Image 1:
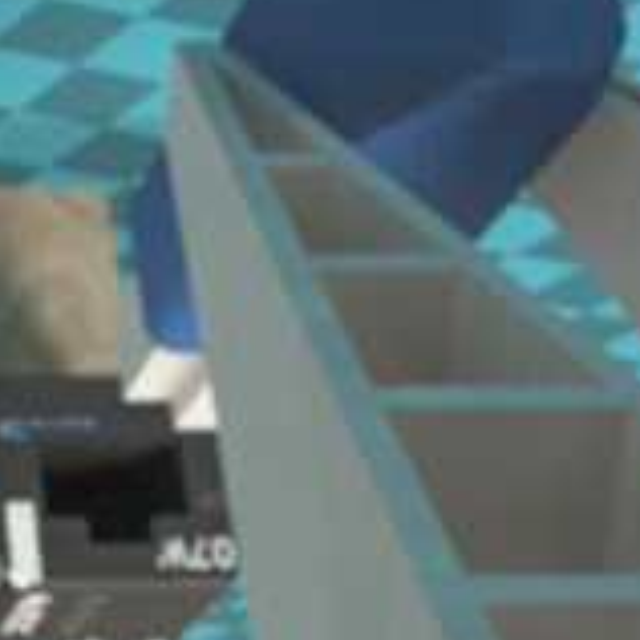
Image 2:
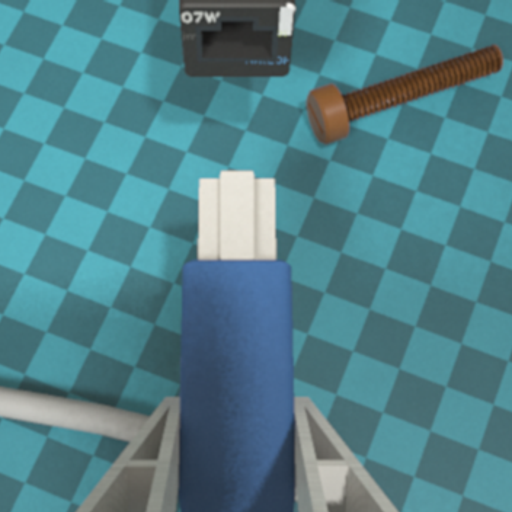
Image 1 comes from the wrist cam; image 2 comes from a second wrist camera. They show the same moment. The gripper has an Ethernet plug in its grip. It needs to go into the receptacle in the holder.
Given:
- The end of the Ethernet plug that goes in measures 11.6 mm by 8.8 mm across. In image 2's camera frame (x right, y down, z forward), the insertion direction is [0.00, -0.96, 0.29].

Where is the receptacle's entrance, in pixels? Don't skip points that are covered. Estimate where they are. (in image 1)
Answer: [112, 476]
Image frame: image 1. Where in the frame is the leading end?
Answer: [198, 355]
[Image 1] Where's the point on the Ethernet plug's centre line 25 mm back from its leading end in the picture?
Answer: [299, 211]
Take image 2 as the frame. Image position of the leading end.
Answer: [237, 188]
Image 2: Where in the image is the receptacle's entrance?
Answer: [237, 44]
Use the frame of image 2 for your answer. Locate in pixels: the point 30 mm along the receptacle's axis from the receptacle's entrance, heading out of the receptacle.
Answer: [237, 202]
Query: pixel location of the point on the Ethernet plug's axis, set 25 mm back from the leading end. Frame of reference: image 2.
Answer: [237, 335]
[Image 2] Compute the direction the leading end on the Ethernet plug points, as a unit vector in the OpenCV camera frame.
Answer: [0.00, -0.96, 0.29]
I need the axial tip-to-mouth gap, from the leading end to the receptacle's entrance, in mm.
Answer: 27.5
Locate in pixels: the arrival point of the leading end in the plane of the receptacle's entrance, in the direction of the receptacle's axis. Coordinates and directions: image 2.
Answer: [237, 44]
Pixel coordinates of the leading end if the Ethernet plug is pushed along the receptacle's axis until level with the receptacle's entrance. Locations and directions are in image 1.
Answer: [112, 476]
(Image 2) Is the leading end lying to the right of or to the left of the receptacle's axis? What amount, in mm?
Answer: 0.0 mm
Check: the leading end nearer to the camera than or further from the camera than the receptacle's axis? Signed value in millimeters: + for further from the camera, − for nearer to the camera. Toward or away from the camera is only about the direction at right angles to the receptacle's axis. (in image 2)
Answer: 0.0
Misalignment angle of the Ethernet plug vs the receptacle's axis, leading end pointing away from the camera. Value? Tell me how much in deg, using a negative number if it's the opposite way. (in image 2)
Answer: 0
